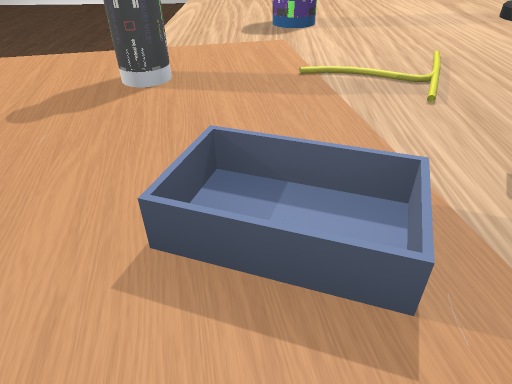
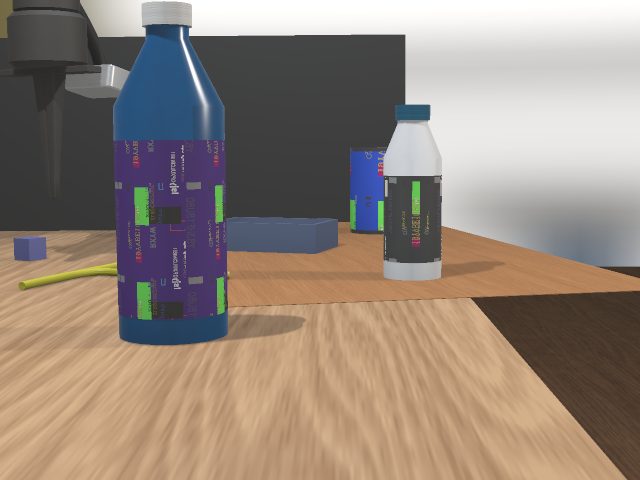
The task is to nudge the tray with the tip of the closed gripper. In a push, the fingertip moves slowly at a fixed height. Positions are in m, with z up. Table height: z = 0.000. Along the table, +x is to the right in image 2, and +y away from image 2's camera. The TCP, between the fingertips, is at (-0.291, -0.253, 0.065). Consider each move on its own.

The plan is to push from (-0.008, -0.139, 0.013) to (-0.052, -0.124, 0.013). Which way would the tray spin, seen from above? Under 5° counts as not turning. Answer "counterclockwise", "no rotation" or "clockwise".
no rotation

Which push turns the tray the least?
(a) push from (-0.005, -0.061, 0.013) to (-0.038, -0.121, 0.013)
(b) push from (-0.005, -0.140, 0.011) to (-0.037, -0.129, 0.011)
(b)

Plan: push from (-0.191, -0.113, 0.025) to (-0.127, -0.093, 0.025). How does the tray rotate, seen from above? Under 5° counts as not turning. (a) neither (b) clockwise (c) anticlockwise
b

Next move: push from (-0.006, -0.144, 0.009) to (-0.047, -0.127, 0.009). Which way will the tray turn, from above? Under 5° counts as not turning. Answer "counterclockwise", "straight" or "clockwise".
straight
